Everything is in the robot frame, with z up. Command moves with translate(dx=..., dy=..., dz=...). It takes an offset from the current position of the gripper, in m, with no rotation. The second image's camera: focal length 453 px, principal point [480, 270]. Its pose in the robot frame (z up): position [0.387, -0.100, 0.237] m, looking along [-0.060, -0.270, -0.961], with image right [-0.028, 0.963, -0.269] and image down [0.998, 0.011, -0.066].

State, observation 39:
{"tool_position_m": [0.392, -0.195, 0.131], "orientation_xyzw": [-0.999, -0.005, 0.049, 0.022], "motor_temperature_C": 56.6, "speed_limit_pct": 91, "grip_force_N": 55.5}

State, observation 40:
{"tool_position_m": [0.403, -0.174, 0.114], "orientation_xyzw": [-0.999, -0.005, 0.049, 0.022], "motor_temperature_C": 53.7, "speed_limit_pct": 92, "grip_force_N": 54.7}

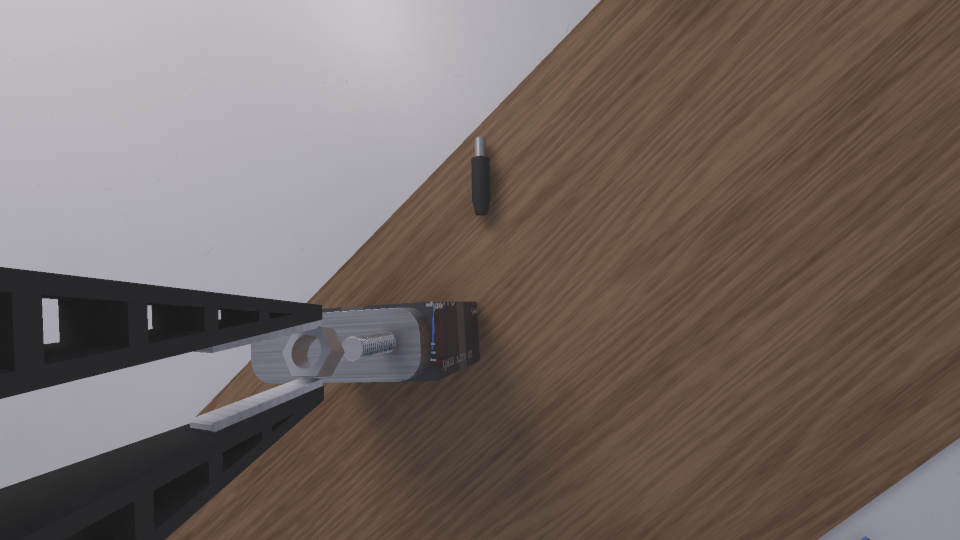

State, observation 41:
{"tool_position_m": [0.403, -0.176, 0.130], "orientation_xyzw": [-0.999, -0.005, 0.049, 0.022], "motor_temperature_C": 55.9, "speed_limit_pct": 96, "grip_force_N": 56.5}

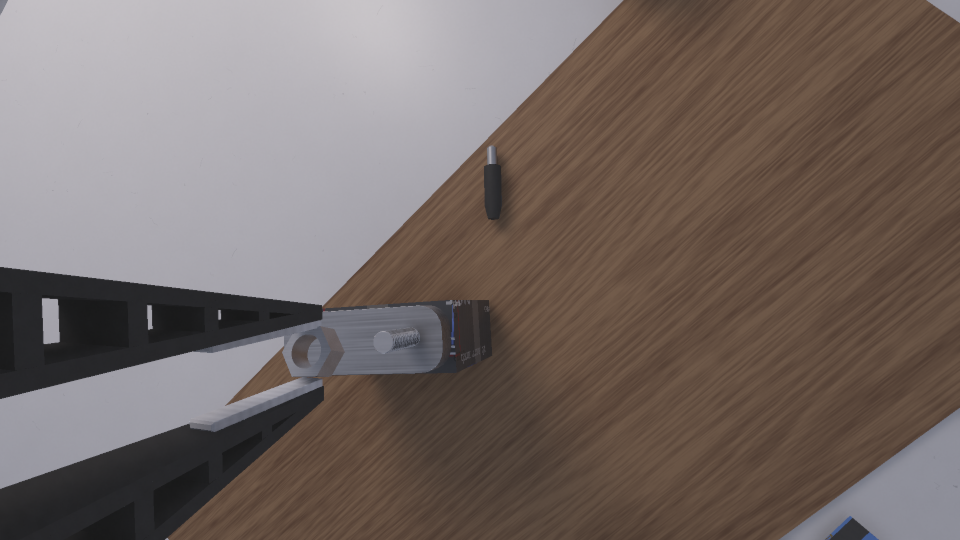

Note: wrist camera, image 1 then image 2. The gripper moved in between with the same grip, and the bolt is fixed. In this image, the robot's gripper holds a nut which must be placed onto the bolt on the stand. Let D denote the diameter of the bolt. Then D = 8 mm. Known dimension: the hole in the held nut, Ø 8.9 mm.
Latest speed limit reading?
96%
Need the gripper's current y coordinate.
-0.176
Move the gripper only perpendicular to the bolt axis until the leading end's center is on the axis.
translate(dx=0.000, dy=0.001, dz=0.000)
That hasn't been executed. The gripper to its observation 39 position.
translate(dx=-0.011, dy=-0.019, dz=0.001)
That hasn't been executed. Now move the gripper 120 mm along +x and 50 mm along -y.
translate(dx=0.120, dy=-0.050, dz=0.000)
